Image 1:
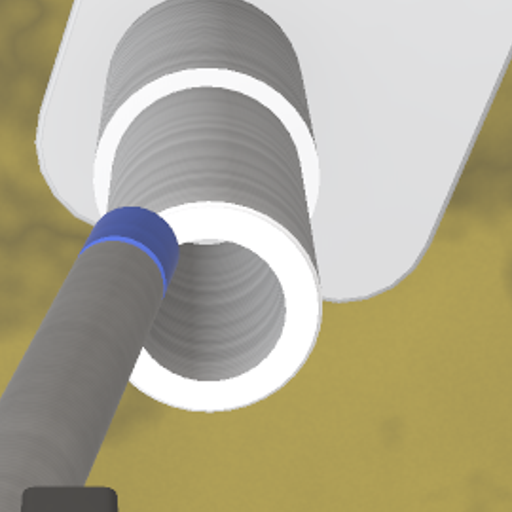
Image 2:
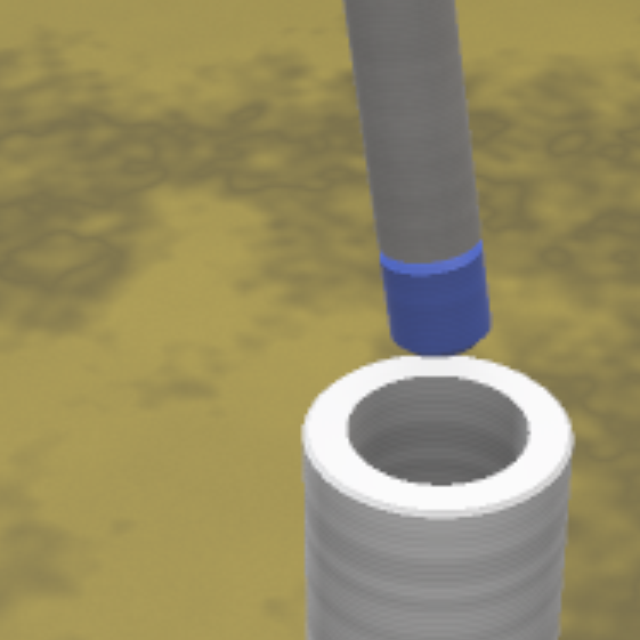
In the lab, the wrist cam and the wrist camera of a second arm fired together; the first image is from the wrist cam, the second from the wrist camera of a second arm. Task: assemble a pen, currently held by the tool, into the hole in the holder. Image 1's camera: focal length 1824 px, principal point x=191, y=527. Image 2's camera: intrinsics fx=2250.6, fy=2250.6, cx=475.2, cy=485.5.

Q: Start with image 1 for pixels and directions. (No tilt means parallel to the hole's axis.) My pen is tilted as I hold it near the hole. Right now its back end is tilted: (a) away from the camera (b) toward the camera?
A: a
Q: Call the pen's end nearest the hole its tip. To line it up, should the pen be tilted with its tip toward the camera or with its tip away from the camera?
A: Tilt it 2° with its tip away from the camera.
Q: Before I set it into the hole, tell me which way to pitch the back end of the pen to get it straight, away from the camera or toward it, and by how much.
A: Toward the camera by 2°
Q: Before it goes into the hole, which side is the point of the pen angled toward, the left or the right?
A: It's angled toward the right.
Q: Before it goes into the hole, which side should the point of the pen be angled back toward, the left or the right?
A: It should be angled back toward the left.
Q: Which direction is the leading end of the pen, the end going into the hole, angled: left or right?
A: right
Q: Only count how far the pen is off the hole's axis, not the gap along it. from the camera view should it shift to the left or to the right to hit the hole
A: to the right
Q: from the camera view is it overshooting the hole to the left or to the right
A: to the left
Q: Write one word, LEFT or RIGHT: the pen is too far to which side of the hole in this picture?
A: LEFT
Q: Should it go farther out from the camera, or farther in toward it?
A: Farther out from the camera, 7.0 mm.
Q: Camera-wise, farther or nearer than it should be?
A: Nearer
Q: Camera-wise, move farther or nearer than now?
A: Farther
